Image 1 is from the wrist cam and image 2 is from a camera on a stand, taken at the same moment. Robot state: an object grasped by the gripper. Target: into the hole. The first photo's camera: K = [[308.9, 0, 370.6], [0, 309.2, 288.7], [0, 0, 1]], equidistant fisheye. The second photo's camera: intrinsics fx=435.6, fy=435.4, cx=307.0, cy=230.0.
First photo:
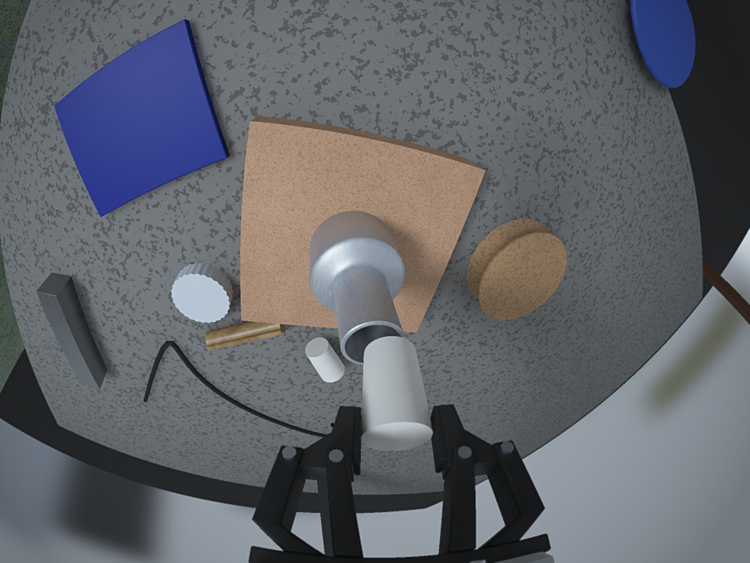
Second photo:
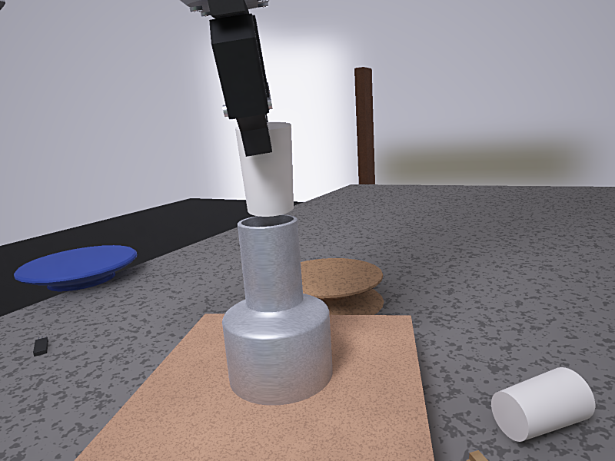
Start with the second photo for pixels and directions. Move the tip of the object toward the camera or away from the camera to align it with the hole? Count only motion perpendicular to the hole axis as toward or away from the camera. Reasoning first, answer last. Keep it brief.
The second photo: leading end at (270, 208), hole at (267, 220)
The first photo: leading end at (389, 353), hole at (373, 345)
Let g be the gap along the axis, d the offset away from the second photo's camera, and s the offset to the right in the second photo
s ≈ 2.2 mm
In the second photo it looks 5.9 mm out along the axis: 0.98 g + 0.21 d = 5.9
In the first photo it looks 6.4 mm across the axis (right is positive): 0.99 d - 0.14 s = 6.4
Solving: g = 4.6 mm, d = 6.8 mm
Final answer: Toward
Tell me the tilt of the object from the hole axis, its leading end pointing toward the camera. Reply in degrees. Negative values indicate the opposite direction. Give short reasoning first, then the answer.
If it were straight, the object would be seen about 79° from end-on
It's seen about 71° from end-on
Its back end leans 79 - 71 = 8° toward the camera, so its leading end points away from the camera
Final answer: -8
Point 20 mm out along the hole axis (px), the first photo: (381, 381)
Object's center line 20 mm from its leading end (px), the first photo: (393, 391)
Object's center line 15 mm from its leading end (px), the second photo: (268, 179)
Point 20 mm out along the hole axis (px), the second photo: (263, 180)
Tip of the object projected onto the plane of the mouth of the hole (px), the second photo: (271, 217)
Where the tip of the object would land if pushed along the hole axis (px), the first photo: (387, 346)
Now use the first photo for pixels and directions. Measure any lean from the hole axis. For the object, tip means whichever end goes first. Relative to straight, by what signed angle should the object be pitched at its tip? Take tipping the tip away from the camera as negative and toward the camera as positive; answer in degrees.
+2°
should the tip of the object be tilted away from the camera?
no
